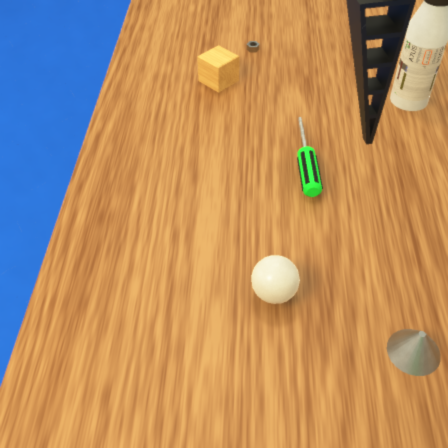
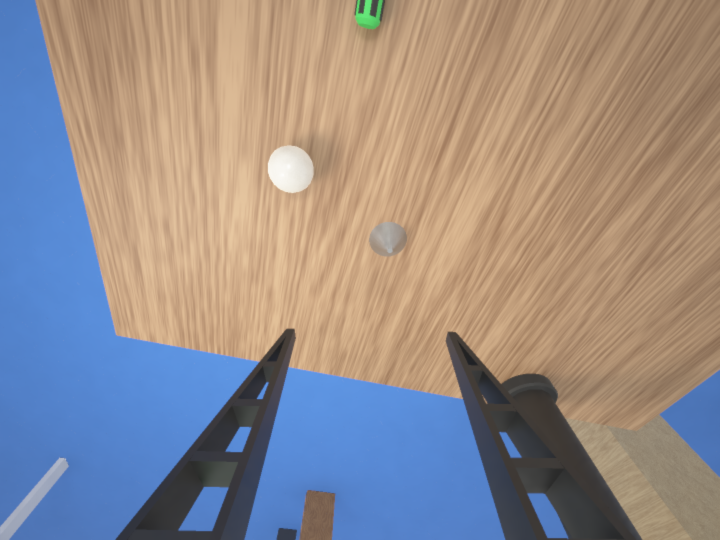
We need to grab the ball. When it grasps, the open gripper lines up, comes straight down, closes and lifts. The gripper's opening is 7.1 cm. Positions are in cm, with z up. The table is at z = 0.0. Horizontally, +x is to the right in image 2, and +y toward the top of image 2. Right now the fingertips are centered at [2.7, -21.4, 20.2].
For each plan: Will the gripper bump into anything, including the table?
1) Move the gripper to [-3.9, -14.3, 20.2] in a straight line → No.
